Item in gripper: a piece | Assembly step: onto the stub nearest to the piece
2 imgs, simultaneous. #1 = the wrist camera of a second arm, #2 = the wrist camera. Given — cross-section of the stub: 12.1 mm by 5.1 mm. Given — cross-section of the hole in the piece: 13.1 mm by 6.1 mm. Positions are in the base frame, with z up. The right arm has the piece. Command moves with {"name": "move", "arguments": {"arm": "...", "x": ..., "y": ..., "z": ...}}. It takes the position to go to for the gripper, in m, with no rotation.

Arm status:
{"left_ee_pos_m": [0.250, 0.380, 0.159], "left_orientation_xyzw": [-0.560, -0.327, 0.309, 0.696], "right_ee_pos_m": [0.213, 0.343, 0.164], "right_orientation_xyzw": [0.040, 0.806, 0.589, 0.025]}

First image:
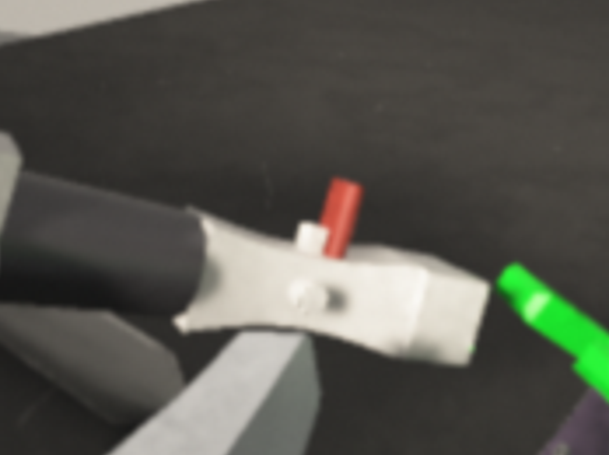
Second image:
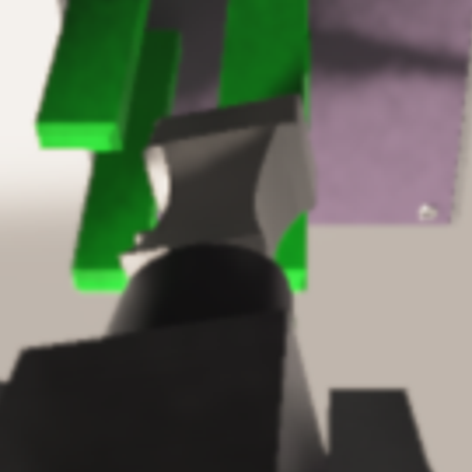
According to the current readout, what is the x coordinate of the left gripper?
0.250 m
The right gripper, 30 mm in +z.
{"name": "move", "arguments": {"arm": "right", "x": 0.213, "y": 0.343, "z": 0.194}}
